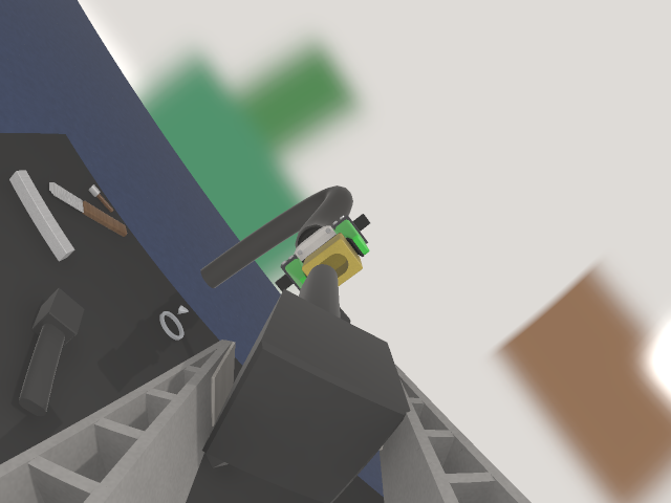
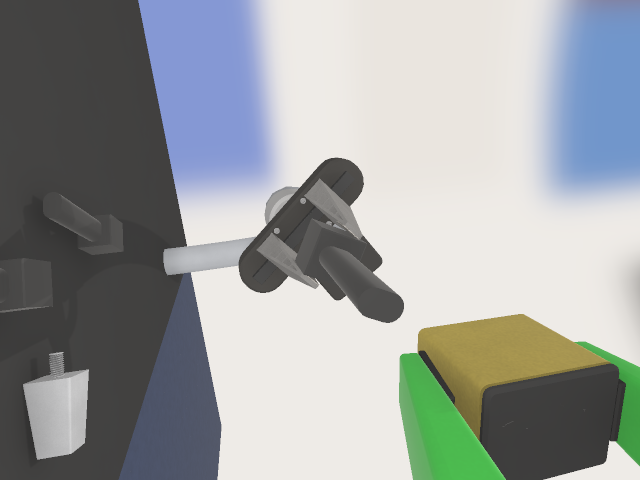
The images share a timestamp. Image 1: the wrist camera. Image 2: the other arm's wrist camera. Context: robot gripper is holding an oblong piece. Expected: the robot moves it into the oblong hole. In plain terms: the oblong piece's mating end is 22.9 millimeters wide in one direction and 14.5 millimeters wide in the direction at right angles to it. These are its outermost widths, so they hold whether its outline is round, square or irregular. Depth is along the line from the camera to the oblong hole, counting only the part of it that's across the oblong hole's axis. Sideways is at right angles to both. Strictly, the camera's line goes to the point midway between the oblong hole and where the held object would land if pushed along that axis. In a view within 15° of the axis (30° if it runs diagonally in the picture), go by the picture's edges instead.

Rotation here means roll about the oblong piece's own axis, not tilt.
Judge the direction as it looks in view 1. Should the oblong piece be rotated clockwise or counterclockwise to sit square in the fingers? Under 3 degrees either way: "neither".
counterclockwise
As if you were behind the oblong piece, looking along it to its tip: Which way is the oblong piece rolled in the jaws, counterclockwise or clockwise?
clockwise
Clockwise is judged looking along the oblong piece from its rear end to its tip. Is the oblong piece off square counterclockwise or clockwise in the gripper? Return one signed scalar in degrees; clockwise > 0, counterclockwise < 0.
20.8
